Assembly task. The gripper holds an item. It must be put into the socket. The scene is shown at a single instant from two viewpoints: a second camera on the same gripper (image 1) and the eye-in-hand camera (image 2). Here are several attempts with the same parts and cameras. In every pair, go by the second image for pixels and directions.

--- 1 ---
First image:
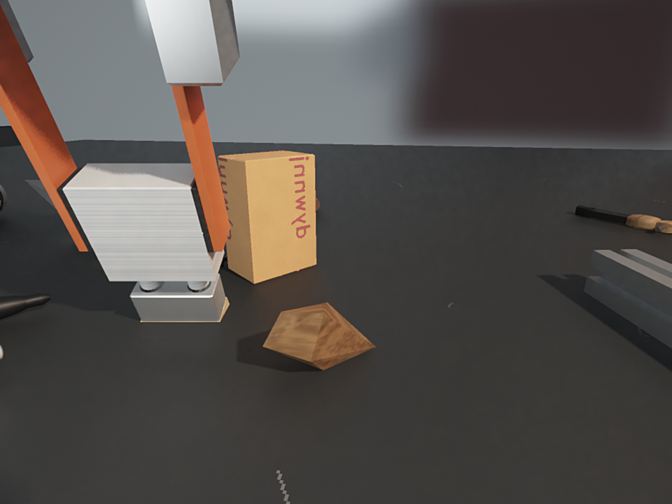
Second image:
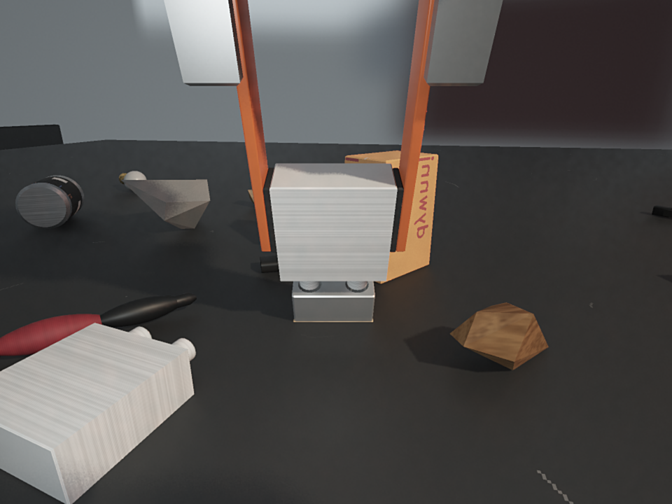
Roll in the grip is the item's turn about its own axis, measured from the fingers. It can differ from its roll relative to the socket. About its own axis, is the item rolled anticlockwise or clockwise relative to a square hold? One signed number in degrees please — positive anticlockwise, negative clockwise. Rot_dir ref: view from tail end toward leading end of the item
0

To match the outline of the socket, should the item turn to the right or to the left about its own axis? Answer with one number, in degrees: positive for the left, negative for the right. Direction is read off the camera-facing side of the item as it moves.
0

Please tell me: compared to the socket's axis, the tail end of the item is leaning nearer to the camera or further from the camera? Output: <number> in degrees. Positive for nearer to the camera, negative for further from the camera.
0
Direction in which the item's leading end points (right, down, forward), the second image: [0.00, 0.76, 0.65]

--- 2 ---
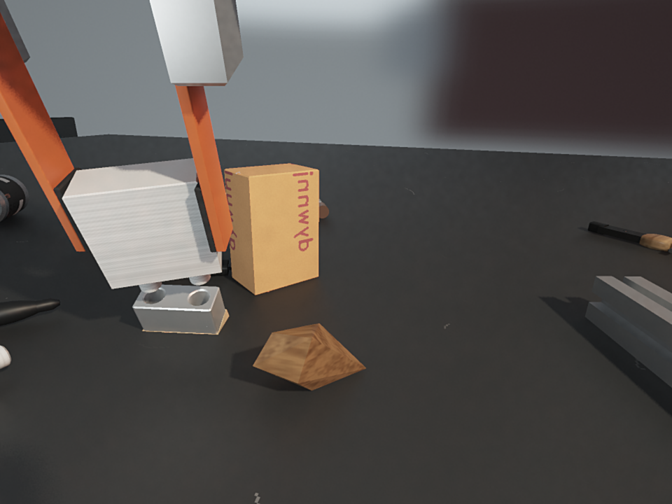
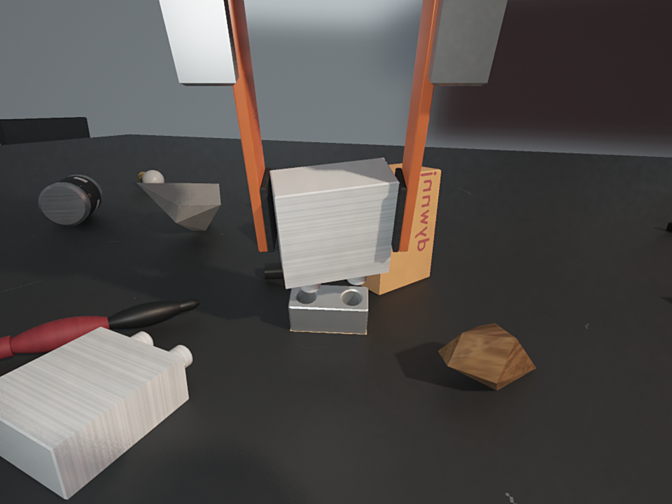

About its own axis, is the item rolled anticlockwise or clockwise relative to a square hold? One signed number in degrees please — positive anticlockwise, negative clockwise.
12

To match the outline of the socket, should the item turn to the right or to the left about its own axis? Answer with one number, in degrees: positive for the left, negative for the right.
16

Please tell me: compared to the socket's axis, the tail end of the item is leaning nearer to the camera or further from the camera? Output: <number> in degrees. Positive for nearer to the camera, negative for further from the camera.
1
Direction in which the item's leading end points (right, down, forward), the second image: [0.00, 0.75, 0.67]

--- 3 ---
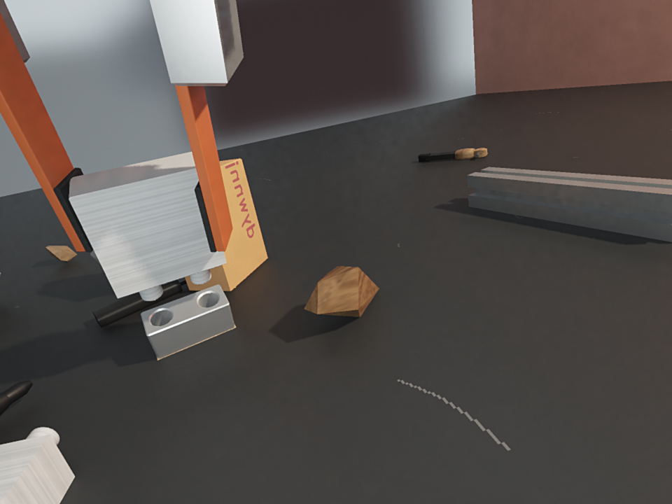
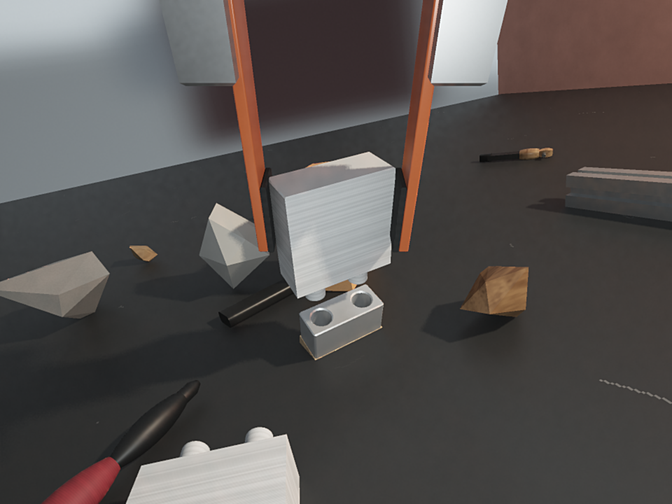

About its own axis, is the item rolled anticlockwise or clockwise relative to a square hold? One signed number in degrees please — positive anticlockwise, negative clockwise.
28

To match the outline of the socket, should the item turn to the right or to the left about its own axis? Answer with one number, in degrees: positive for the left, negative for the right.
-2

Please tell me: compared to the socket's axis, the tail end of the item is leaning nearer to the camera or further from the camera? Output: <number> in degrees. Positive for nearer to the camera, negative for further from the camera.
-4
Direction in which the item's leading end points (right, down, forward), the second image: [0.04, 0.81, 0.59]

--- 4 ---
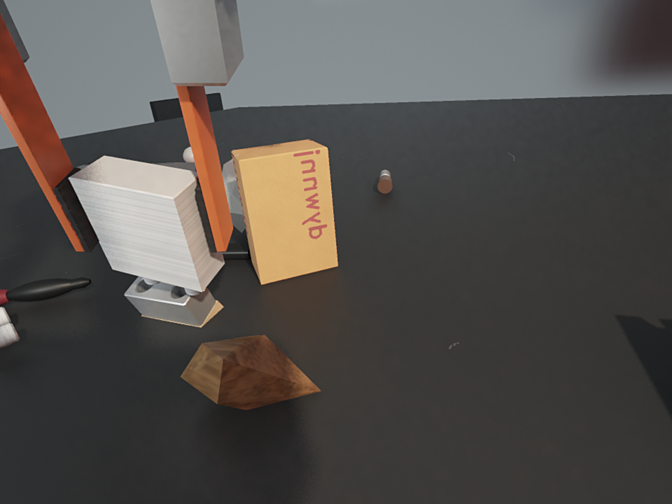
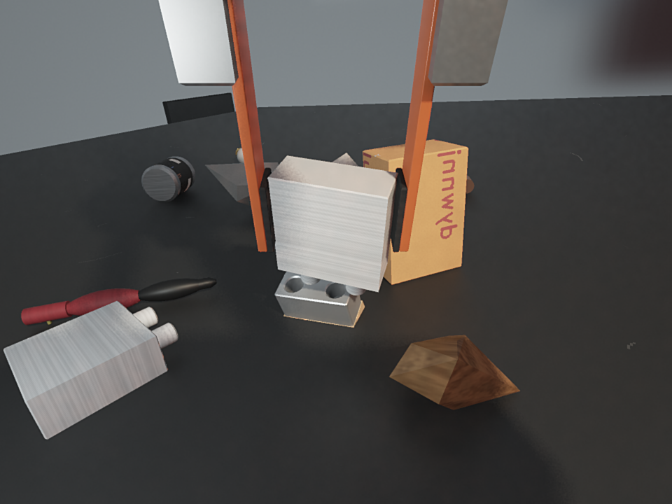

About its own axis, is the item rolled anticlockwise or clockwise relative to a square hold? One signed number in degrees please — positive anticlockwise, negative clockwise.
-18

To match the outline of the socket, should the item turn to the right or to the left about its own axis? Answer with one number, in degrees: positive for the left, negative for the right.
1

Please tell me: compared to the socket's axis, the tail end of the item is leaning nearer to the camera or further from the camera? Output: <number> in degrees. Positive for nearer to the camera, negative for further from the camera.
-1
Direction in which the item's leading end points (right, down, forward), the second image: [0.00, 0.76, 0.65]
